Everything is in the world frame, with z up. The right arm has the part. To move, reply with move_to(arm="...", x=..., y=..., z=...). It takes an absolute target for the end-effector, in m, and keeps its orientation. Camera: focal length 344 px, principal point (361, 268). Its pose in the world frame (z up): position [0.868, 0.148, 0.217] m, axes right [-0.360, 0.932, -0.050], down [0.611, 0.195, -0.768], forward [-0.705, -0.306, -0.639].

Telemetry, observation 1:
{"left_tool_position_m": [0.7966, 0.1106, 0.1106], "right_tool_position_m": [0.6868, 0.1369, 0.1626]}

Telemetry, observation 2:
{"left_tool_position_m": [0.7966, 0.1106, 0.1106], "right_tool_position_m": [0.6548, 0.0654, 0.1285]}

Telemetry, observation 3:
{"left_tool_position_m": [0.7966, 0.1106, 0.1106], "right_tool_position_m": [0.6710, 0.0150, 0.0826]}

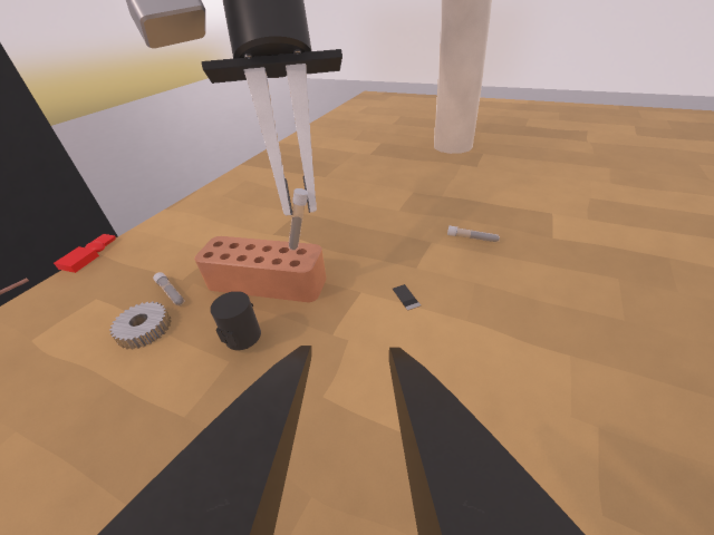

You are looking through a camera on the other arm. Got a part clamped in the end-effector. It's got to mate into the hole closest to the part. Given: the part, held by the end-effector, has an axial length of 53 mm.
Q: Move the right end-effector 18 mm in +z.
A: move_to(arm="right", x=0.6710, y=0.0150, z=0.1006)
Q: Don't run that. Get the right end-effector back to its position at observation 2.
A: move_to(arm="right", x=0.6548, y=0.0654, z=0.1285)
